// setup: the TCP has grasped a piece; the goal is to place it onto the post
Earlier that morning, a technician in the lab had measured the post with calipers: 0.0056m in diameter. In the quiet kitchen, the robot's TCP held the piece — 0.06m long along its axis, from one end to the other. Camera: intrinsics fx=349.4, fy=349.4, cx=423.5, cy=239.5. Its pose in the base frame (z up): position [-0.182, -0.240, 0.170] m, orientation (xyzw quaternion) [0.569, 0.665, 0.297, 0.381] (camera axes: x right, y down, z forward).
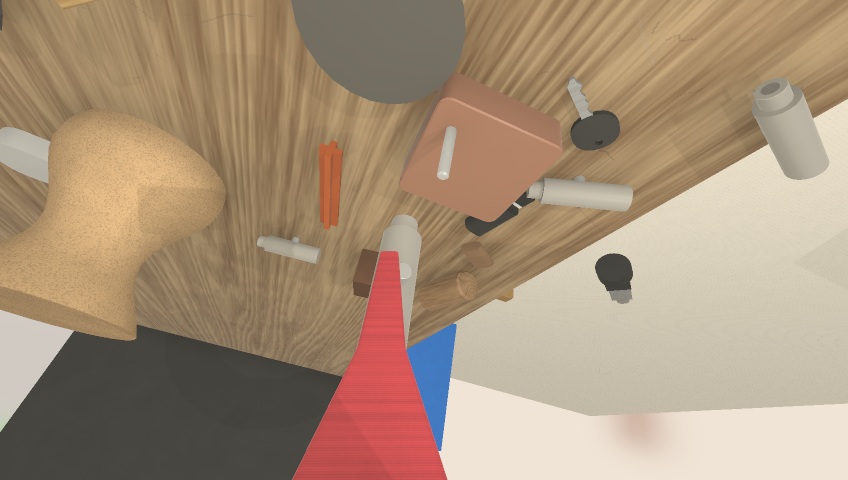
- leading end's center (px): (405, 222)
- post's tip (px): (442, 177)
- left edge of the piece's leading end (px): (392, 220)
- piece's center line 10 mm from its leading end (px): (401, 241)
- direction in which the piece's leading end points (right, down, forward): [0.10, -0.77, 0.63]
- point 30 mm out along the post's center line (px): (432, 229)
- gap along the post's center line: 29 mm
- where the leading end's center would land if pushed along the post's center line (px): (417, 173)
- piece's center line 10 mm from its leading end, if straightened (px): (400, 242)
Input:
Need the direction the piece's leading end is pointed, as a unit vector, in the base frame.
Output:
[0.11, -0.06, -0.99]
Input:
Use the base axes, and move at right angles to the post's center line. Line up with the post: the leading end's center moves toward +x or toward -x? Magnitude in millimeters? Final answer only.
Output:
1 mm -x
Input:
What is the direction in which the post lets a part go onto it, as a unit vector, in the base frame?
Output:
[0.00, 0.00, -1.00]
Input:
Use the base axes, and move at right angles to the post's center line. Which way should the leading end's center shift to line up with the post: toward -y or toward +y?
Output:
+y
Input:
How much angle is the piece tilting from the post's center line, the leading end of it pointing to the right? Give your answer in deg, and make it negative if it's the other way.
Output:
-2.8
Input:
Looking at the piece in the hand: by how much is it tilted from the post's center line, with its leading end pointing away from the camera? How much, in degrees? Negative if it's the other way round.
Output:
+6.6
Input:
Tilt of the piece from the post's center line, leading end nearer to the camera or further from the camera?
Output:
further
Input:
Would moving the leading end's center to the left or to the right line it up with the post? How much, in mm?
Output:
12 mm right
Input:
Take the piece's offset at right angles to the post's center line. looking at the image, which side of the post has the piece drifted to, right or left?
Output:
left
